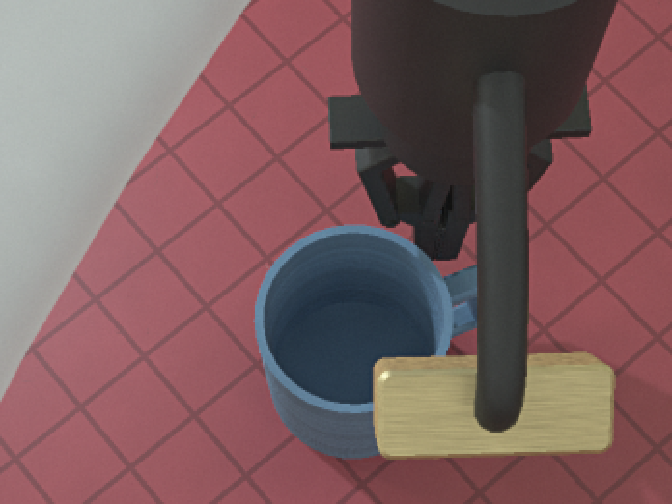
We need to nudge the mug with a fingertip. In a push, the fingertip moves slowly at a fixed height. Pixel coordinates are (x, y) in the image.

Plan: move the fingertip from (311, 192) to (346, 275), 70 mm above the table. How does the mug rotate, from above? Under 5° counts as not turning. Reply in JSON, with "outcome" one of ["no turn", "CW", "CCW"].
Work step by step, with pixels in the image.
In the image, it goes mostly down.
The center of mass is at (365, 348). Projected to the push's height, it's at (366, 323).
The push's line passes through the center of mass.
Pushing down, through the center of mass, slides it with almost no turn.
Answer: {"outcome": "no turn"}
